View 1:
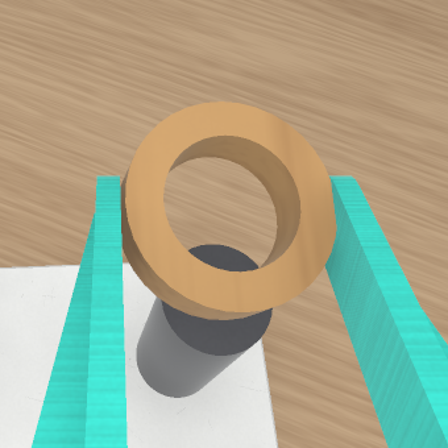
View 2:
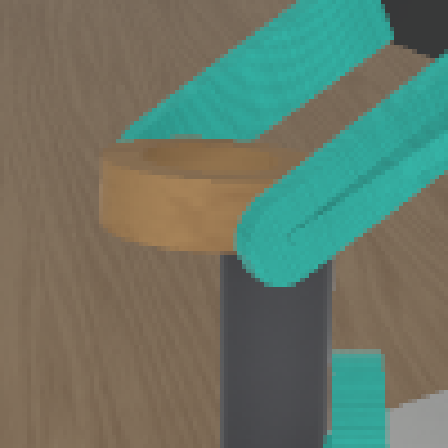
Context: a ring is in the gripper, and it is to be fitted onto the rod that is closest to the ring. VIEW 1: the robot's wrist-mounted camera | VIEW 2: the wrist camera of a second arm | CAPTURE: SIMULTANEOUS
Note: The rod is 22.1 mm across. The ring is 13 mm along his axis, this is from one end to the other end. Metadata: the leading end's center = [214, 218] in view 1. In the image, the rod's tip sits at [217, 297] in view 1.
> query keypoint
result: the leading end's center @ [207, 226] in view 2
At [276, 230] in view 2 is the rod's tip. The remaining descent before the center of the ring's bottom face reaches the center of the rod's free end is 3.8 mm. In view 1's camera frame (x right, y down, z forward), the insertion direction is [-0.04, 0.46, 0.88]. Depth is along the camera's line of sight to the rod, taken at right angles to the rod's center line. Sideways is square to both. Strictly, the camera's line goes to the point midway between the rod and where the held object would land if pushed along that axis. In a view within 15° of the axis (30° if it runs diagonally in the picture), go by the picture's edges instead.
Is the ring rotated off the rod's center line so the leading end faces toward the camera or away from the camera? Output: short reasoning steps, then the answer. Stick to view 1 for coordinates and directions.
If it were straight, the ring would be seen about 23° from end-on
It's seen about 21° from end-on
Its top leans 23 - 21 = 2° toward the camera, so its leading end points away from the camera
Final answer: Away

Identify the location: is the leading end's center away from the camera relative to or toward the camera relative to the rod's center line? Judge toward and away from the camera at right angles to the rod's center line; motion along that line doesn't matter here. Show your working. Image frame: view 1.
View 1: leading end at [214, 218], rod at [217, 297]
View 2: leading end at [207, 226], rod at [276, 230]
Let g be the gap along the axis, d the offset away from view 1's camera, and s the offset to the right in view 1
s ≈ -8.3 mm
In view 1 it looks 12.6 mm out along the axis: 0.31 g + 0.95 d + 0.09 s = 12.6
In view 2 it looks 0.6 mm out along the axis: 0.93 g + 0.36 s = 0.6
Solving: g = 3.9 mm, d = 12.8 mm
Final answer: Away

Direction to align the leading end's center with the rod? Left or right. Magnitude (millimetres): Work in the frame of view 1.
Right, 8.3 mm

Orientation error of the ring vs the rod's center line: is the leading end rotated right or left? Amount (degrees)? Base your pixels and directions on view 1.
Left, 7°

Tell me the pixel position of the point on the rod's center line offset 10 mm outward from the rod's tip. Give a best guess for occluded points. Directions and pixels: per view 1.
[226, 284]

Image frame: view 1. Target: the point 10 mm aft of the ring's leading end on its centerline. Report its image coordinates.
[228, 205]

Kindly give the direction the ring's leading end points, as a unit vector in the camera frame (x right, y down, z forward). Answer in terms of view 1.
[-0.11, 0.36, 0.93]

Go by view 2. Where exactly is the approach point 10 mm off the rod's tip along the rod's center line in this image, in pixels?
[277, 180]

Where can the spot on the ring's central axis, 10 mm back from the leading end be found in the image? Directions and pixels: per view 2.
[210, 173]

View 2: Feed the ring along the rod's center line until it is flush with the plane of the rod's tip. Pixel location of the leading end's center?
[207, 245]

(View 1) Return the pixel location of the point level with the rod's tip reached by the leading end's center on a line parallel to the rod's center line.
[211, 224]
